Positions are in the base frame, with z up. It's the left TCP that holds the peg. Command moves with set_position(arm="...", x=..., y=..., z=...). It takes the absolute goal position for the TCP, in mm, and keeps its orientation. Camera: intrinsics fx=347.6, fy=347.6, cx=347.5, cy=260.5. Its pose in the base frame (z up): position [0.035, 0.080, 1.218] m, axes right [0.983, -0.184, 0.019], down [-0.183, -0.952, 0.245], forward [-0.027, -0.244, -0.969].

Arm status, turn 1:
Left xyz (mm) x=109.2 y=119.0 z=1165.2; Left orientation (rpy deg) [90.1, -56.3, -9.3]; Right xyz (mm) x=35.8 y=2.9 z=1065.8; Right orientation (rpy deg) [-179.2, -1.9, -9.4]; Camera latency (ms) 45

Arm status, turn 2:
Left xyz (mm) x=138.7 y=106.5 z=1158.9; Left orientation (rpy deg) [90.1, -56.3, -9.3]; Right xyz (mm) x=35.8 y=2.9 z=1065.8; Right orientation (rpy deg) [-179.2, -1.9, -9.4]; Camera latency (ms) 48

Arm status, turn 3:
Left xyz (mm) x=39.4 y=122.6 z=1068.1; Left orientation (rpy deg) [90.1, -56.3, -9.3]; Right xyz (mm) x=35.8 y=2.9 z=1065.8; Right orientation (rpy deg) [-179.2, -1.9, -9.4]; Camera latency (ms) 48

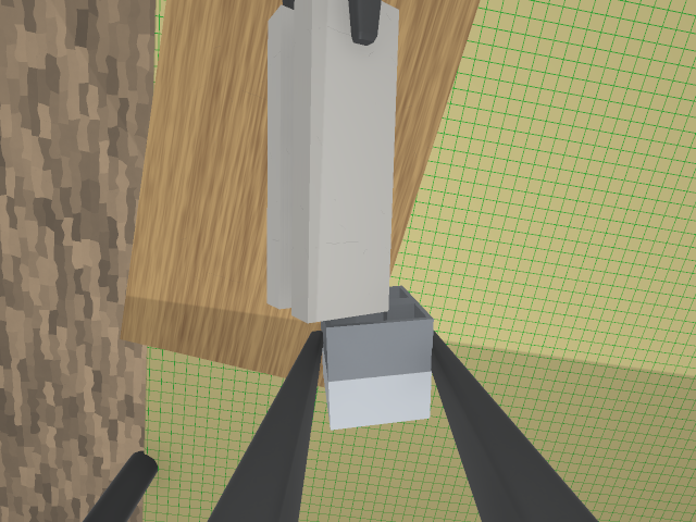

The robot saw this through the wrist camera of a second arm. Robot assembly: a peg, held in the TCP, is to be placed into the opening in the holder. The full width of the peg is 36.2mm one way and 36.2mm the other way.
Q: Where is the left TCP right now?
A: x=39.4 y=122.6 z=1068.1
